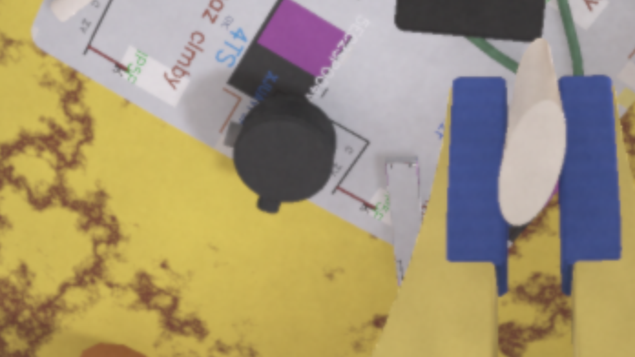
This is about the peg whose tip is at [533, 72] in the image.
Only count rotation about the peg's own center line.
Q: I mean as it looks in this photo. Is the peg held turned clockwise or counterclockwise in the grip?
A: Clockwise
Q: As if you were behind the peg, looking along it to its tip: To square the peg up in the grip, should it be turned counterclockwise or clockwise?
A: Counterclockwise
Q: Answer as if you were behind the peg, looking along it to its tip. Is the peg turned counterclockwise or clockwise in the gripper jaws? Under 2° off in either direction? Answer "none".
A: Clockwise
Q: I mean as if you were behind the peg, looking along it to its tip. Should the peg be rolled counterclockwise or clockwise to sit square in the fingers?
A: Counterclockwise
